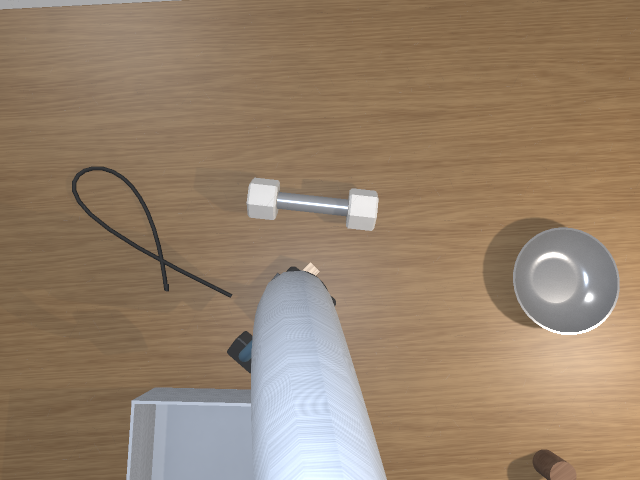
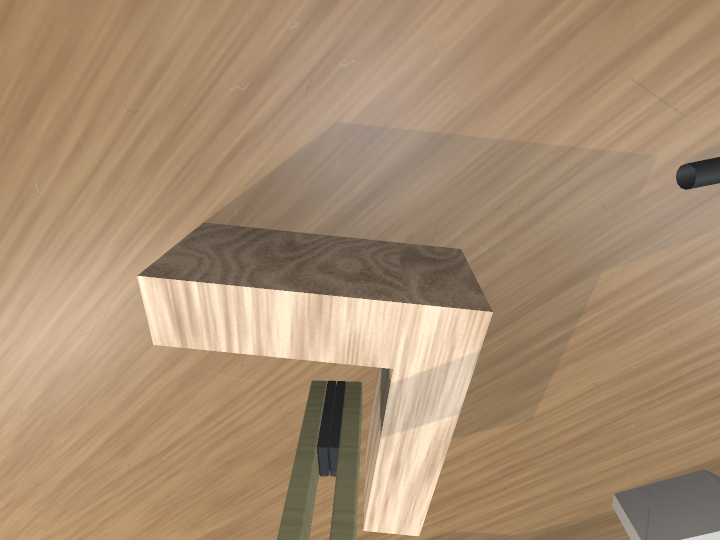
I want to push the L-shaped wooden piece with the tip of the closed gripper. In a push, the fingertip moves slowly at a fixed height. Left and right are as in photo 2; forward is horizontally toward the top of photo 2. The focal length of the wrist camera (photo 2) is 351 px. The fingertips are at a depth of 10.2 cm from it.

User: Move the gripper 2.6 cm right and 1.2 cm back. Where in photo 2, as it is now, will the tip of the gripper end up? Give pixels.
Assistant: [423, 423]

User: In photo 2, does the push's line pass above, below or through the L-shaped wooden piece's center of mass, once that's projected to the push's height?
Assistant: Below it

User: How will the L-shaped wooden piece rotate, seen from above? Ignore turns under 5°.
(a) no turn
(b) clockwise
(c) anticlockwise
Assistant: c
